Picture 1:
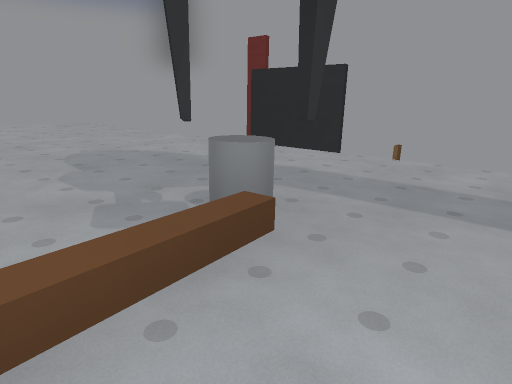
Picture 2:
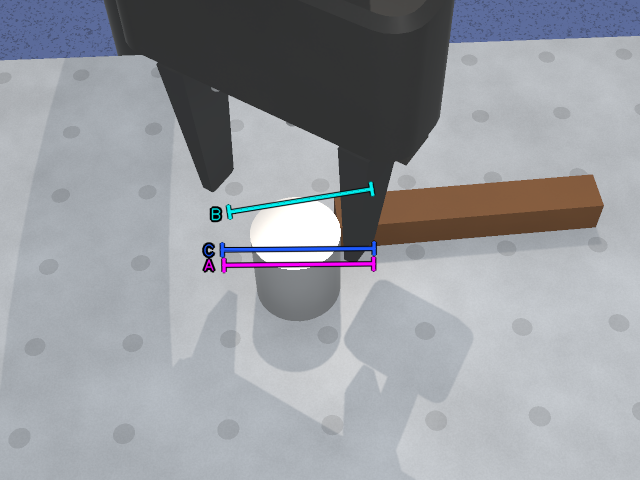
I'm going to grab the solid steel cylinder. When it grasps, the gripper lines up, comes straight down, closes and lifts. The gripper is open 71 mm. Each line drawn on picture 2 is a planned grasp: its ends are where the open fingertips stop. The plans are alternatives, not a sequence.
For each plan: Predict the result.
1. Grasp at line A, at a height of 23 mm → It's held firmly, and lifts cleanly.
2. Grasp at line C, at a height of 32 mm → It's held firmly, and lifts cleanly.
